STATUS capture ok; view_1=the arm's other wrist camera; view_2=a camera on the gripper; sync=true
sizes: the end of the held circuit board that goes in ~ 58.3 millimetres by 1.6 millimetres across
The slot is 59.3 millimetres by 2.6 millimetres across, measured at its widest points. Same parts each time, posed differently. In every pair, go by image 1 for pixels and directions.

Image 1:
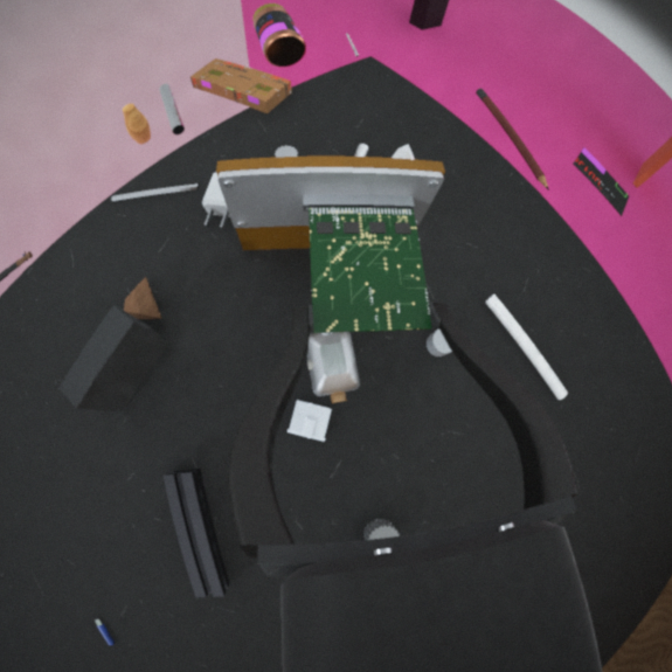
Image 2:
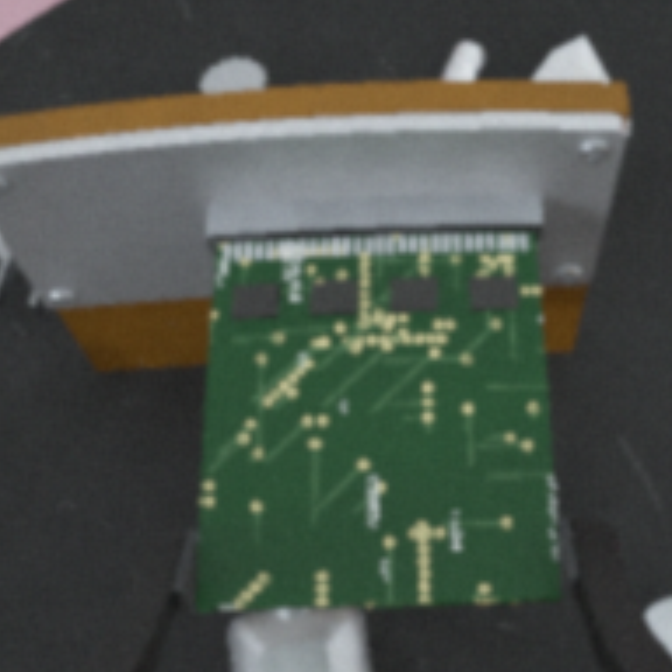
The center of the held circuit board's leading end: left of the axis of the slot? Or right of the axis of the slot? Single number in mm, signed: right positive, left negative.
1.4
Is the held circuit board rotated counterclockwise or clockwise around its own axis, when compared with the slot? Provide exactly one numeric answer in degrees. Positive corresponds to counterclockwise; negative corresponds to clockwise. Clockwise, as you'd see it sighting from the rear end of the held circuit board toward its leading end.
0
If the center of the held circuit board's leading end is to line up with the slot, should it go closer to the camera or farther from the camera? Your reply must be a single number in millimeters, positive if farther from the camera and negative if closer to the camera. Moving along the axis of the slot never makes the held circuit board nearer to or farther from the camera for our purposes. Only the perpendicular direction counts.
3.8
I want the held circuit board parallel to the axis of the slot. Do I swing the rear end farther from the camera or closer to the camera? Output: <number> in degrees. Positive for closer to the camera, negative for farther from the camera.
0
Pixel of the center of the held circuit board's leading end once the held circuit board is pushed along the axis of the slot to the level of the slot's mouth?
(361, 203)
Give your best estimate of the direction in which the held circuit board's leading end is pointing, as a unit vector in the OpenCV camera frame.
[-0.04, -0.96, 0.26]

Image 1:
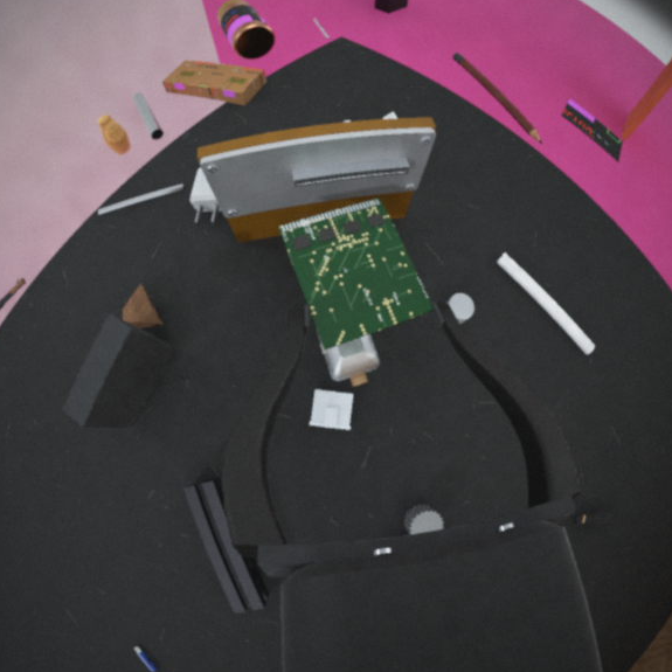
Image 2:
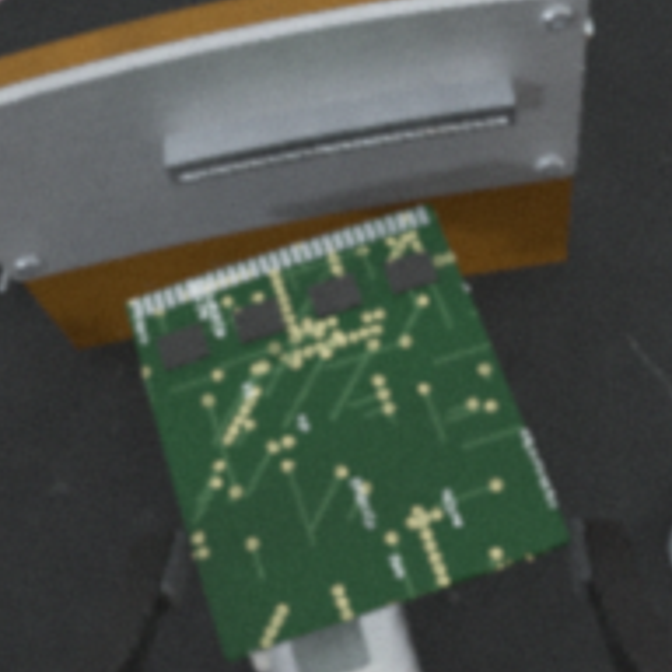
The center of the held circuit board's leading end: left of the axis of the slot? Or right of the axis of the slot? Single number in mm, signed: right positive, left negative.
-16.3
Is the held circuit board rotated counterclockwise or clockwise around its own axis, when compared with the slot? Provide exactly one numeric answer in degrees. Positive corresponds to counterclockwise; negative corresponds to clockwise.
-3
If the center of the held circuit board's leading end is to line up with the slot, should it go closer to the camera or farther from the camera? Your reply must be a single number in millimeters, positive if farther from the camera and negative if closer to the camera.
-8.9
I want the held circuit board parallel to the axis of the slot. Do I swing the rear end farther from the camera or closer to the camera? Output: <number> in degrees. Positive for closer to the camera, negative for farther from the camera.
4
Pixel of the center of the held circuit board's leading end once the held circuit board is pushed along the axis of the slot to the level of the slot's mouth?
(326, 191)
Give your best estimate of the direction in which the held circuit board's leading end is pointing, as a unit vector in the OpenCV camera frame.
[-0.34, -0.91, 0.22]

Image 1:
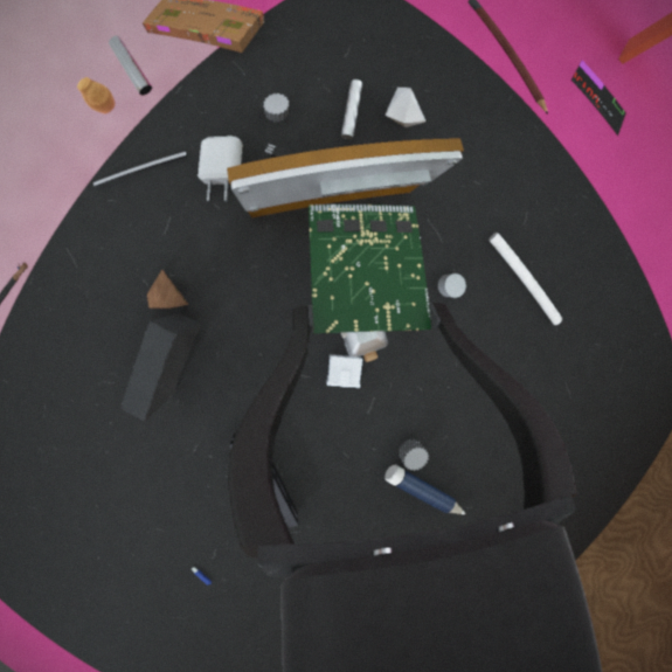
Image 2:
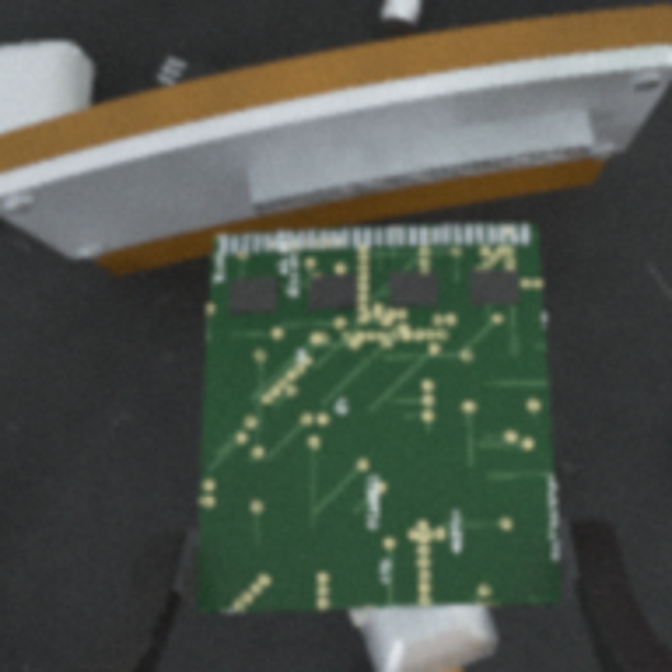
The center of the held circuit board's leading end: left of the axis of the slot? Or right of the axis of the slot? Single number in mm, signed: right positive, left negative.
-9.9
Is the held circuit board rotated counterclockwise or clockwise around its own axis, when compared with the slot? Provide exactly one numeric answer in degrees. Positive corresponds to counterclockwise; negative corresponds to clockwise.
0
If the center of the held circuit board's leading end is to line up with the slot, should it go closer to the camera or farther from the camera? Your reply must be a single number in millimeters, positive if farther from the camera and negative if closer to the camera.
4.6
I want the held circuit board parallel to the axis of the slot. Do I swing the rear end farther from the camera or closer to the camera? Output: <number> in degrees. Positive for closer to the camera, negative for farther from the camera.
-20
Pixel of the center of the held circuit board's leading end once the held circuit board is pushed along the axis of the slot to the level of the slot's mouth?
(359, 189)
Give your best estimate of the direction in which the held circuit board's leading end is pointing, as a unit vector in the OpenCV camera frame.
[-0.04, -0.98, 0.21]

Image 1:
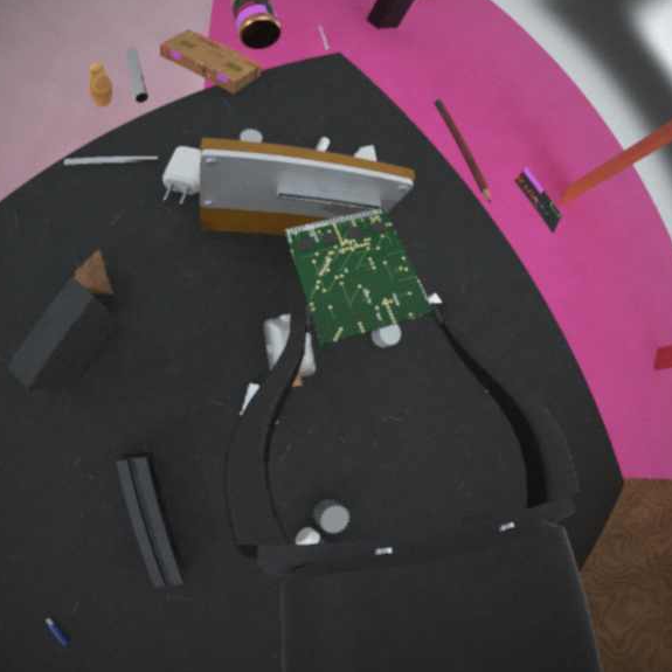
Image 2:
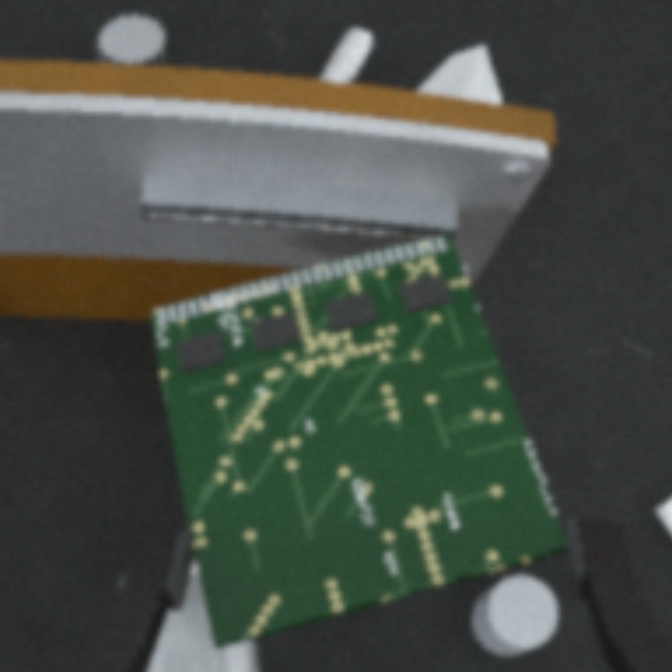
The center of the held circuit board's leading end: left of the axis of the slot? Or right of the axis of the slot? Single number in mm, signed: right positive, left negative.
1.5
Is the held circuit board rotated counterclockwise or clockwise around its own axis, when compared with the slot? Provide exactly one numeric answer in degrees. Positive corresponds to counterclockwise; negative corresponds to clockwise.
15
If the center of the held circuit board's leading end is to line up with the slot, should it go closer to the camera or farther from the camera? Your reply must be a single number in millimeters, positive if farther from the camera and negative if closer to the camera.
4.2
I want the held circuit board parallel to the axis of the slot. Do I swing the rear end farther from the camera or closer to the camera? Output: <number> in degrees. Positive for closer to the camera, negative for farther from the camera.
-9
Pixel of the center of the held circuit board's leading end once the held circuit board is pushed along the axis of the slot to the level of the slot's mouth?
(333, 197)
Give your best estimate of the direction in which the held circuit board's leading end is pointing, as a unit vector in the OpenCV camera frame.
[-0.29, -0.88, 0.37]

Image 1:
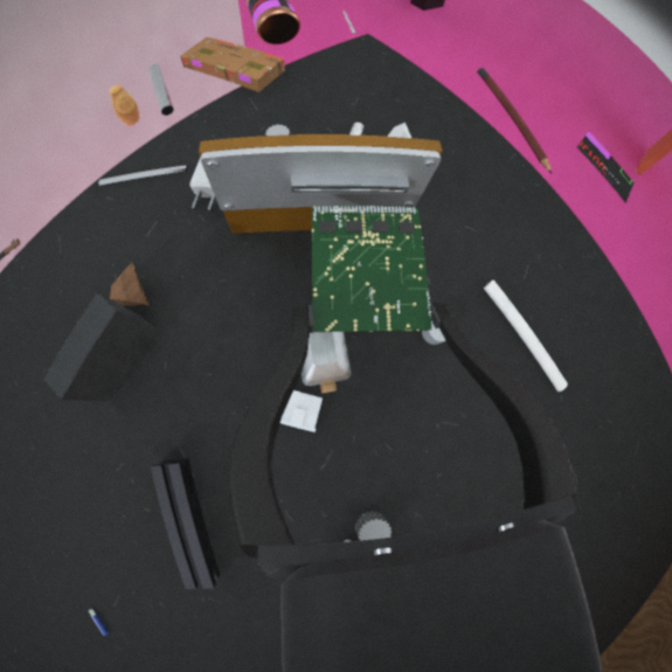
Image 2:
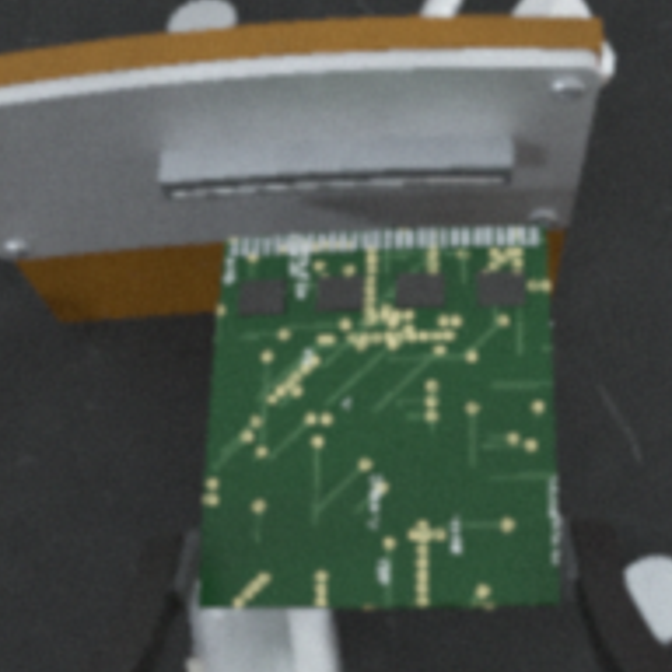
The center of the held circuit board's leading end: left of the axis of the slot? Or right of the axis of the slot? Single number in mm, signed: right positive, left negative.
6.8
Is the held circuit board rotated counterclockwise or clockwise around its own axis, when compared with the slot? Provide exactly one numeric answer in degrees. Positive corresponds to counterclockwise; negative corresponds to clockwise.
3
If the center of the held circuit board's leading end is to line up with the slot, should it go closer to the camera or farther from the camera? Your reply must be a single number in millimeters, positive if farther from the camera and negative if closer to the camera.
-8.8
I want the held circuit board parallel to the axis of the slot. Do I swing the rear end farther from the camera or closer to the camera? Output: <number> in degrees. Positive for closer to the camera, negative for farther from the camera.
-1
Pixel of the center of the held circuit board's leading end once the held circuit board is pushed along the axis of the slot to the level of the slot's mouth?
(364, 195)
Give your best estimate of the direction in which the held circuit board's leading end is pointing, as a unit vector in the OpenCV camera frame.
[-0.01, -0.97, 0.23]
